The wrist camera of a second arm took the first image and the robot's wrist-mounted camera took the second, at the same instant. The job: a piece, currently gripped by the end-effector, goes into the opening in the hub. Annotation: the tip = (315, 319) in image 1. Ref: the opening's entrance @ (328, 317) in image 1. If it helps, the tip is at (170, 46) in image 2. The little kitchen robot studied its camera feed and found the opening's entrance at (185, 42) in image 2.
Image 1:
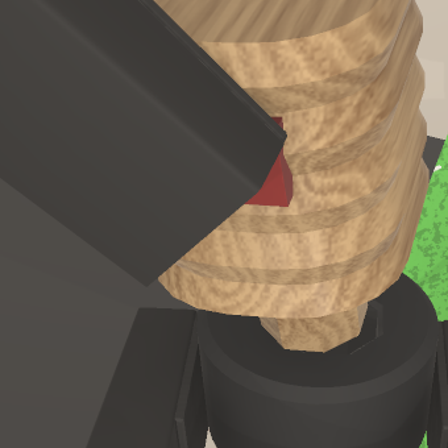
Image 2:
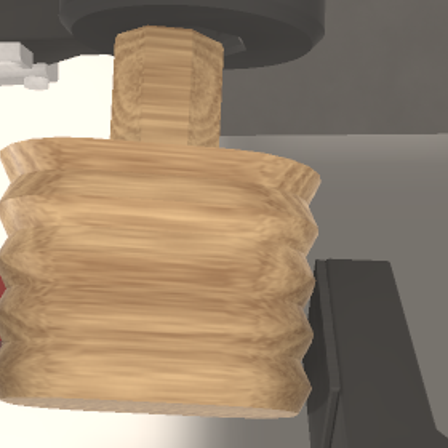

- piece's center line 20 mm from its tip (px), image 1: (298, 211)
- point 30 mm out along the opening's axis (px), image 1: (330, 149)
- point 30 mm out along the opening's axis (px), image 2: (181, 243)
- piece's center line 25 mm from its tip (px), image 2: (161, 212)
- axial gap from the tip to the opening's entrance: 1.1 mm
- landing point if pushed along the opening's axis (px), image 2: (170, 39)
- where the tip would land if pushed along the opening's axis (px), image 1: (315, 324)
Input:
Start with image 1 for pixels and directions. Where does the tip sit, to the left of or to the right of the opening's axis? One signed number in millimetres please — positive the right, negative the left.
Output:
-2.0
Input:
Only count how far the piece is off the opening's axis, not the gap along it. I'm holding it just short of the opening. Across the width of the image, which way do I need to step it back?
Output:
To the right.
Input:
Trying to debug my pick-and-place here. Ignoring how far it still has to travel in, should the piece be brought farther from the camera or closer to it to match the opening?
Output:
Farther
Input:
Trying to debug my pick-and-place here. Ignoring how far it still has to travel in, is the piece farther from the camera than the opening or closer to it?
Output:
Closer
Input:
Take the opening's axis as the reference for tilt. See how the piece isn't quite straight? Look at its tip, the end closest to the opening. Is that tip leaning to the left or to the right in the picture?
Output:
Right
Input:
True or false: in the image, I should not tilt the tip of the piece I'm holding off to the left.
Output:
False
